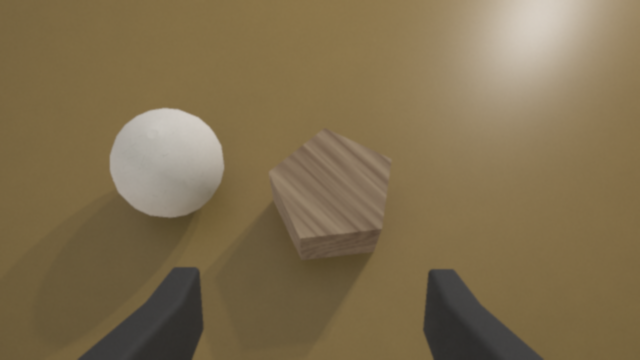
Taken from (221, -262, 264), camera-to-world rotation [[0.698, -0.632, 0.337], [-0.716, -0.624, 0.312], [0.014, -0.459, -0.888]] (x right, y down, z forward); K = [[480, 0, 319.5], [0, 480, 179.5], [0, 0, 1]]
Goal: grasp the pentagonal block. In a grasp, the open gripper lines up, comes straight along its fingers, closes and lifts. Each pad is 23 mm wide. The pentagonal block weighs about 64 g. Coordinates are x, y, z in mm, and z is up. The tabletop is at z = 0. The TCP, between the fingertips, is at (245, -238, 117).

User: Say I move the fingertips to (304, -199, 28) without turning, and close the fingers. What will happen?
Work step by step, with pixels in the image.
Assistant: Open fingertips: (275, 210) and (402, 211)
Their height above the table: 28 mm
Way in: clear.
The fingers overlap it by 18 mm from their tips.
Width at the pads: 56 mm
Once gripped, the pads press on it about 20° from head-on.
Weight: about 64 g
Center of mass: (332, 197)
The pads can hold that.
Answer: It's held firmly, and lifts cleanly.

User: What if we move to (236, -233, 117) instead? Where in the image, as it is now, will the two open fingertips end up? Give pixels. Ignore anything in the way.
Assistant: (165, 312) and (392, 313)

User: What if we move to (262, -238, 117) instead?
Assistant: (244, 261) and (459, 263)
